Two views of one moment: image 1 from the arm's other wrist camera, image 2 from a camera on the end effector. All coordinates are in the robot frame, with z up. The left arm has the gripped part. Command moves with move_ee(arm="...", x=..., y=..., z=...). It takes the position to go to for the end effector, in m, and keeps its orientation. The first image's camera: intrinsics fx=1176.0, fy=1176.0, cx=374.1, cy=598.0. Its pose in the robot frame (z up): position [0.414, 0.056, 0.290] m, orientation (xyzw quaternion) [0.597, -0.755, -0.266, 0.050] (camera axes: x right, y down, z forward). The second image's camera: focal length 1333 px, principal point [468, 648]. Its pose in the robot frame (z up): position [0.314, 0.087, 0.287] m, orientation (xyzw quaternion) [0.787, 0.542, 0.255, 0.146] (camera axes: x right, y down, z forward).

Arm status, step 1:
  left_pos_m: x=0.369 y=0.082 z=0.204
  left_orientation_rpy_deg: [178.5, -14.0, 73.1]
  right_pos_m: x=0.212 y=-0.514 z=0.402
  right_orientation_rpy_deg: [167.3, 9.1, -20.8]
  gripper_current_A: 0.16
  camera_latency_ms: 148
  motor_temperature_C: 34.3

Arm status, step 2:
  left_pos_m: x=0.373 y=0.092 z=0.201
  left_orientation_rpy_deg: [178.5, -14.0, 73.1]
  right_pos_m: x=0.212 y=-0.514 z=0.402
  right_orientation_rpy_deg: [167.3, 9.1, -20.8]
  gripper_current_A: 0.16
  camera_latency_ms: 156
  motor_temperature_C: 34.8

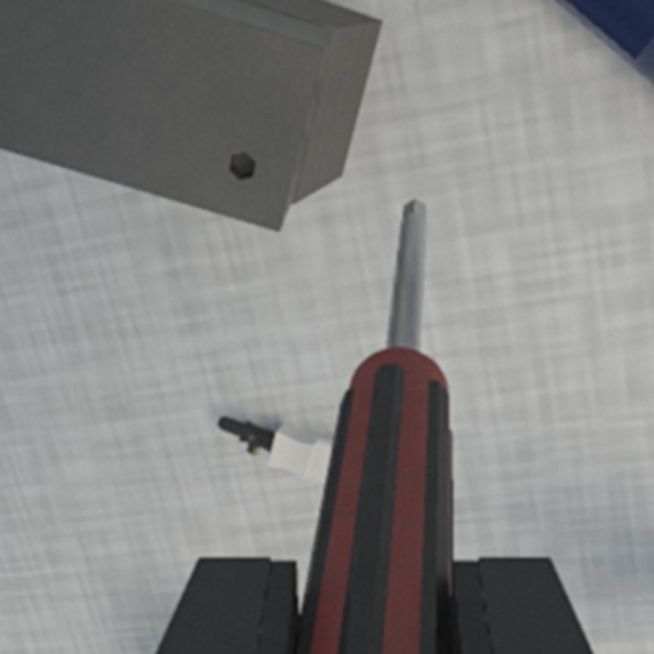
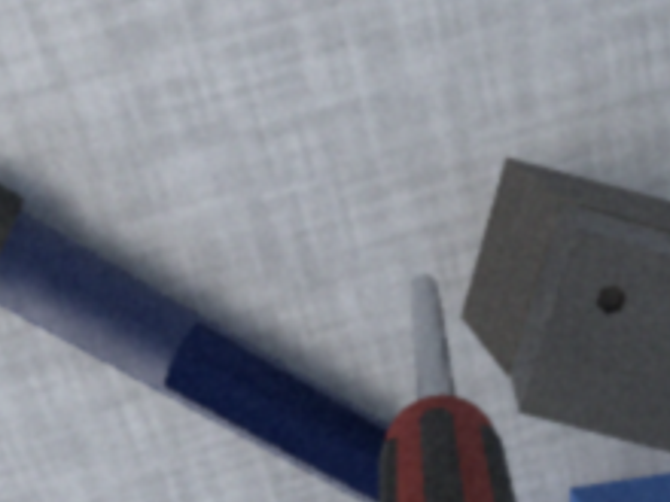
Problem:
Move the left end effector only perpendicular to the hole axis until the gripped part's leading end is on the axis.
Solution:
move_ee(arm="left", x=0.388, y=0.121, z=0.208)
